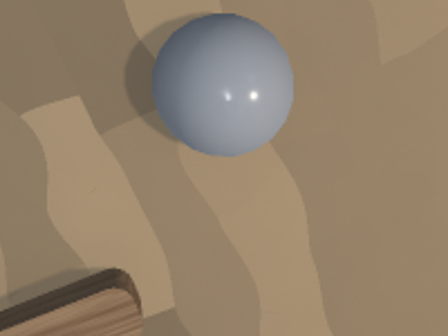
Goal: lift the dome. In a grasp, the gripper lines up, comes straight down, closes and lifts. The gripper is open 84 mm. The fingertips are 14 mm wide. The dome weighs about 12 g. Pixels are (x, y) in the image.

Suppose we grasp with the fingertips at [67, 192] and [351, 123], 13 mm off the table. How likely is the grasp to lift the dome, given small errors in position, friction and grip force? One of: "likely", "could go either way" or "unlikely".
unlikely
